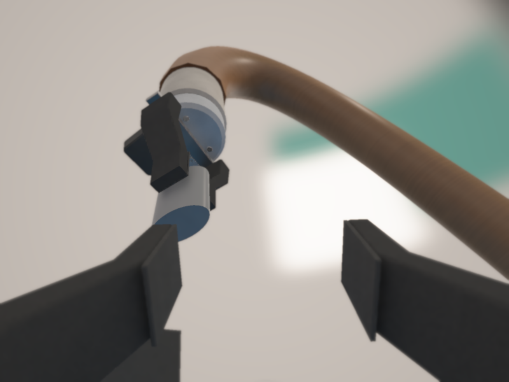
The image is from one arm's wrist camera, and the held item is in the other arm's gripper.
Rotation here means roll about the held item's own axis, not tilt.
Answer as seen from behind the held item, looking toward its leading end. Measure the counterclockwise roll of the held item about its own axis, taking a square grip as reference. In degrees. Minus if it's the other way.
-1

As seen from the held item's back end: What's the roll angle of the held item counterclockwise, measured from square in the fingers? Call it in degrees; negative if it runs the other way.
-1
